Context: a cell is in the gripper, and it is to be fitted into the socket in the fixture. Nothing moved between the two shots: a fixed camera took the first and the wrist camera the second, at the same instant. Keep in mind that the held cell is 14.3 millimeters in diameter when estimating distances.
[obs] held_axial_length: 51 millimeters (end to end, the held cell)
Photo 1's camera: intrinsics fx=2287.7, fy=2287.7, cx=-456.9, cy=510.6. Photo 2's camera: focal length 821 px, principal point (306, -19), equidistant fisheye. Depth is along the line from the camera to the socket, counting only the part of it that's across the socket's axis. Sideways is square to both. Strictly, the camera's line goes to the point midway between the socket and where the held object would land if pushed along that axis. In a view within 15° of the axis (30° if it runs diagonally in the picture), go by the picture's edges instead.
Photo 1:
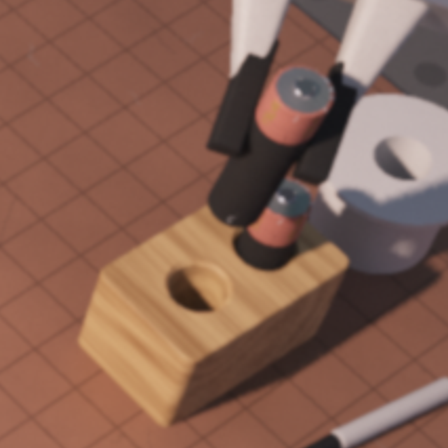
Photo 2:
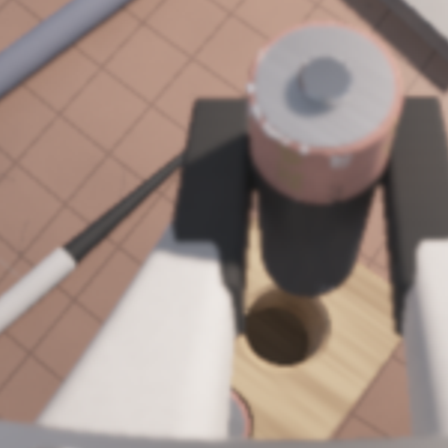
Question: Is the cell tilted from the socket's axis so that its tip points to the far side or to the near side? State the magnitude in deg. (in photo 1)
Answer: 5° to the far side

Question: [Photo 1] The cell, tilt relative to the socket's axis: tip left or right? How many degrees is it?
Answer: 5° left

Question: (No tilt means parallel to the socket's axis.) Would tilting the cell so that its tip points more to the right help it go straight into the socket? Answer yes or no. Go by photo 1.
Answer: yes

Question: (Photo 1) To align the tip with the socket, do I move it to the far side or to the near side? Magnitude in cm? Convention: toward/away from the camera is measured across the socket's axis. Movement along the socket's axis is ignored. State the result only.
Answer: 0.6 cm to the far side

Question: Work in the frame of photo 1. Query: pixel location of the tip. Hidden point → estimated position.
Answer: (235, 204)

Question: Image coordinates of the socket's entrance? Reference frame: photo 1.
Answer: (198, 286)

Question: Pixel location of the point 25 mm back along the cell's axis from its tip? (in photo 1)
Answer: (267, 149)

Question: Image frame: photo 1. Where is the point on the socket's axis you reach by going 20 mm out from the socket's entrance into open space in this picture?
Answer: (217, 240)

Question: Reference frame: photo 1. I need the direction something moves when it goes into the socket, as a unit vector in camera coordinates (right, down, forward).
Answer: [0.01, 0.52, 0.85]

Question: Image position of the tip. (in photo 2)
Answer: (308, 251)

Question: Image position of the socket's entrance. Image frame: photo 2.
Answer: (284, 326)

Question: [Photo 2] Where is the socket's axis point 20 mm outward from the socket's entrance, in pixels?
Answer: (295, 313)

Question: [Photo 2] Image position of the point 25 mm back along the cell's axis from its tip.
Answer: (315, 187)

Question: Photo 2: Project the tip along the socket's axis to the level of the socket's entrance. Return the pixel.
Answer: (283, 295)

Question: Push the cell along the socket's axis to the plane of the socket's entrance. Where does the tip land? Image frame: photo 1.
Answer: (195, 304)
